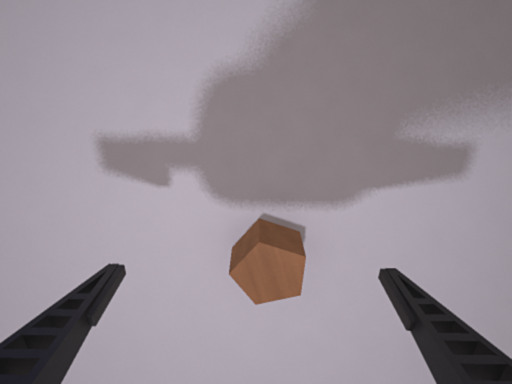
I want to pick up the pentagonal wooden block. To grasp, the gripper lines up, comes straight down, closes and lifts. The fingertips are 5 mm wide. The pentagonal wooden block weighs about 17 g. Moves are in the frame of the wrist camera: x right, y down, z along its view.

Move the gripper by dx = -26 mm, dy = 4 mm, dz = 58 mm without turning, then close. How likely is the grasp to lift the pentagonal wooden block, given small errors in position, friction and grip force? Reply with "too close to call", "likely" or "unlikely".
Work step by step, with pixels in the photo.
Open fingertips: [123, 250] and [292, 252]
Their height above the table: 10 mm
Way in: a finger hits the pentagonal wooden block at [299, 266].
Answer: unlikely
